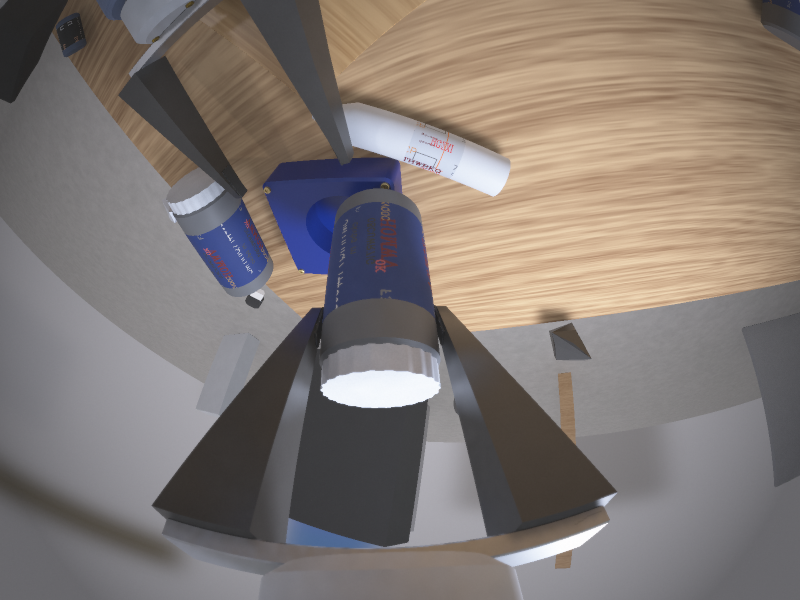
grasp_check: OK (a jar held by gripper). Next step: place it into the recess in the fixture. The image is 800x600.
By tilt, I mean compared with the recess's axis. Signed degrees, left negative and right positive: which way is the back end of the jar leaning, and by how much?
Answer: +11°
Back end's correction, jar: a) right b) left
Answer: b
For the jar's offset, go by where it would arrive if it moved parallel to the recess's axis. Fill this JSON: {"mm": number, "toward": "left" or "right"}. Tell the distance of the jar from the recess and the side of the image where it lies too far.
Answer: {"mm": 19, "toward": "right"}
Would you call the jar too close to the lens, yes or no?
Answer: Yes
